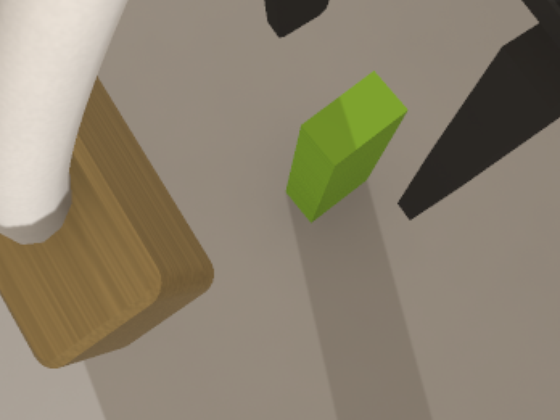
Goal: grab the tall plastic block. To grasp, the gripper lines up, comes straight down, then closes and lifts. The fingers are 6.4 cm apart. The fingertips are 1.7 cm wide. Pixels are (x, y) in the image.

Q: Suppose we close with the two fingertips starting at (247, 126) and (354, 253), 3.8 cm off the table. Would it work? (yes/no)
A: yes
